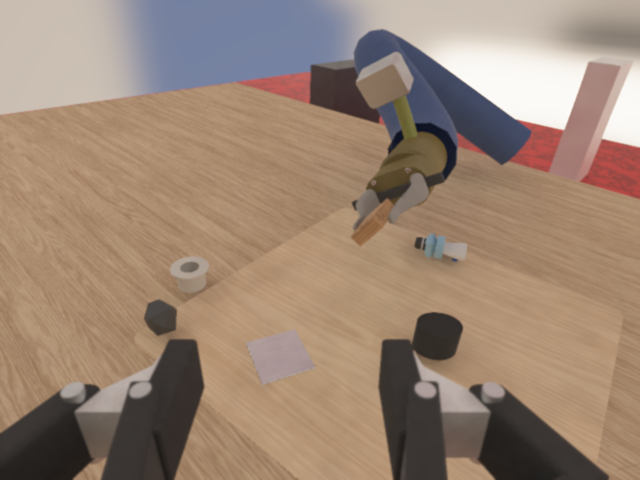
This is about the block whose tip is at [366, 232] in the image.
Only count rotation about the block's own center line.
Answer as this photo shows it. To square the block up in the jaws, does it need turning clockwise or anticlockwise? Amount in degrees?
clockwise, 22.7 degrees
